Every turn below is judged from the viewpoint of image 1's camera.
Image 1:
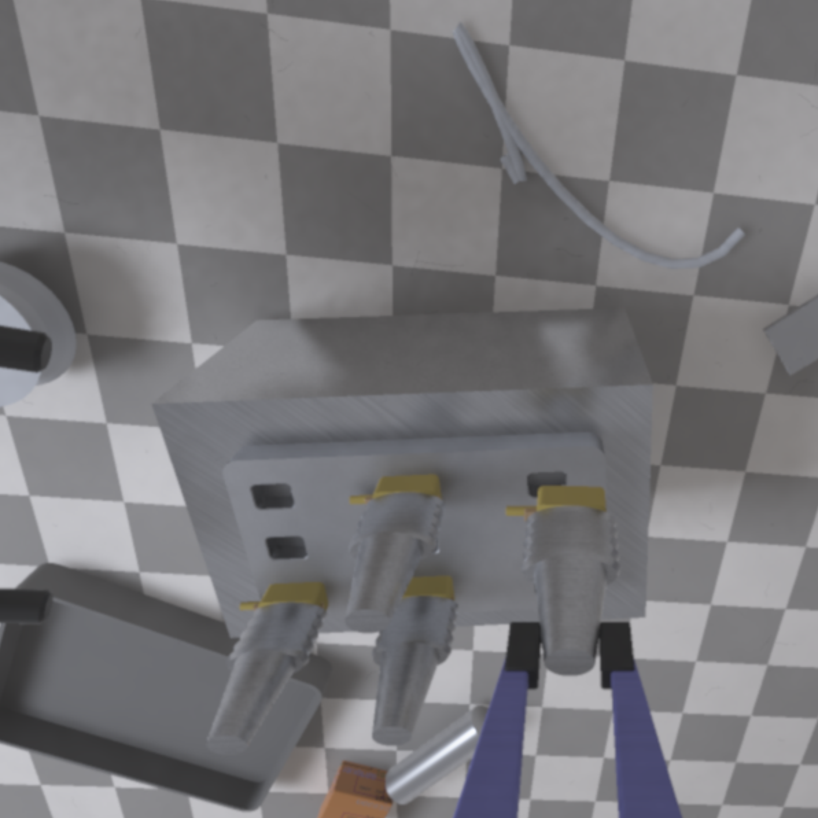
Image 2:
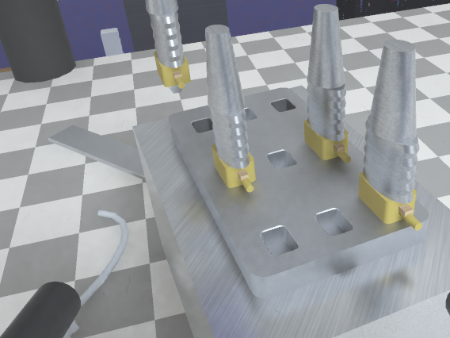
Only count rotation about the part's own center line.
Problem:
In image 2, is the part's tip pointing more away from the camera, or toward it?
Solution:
away
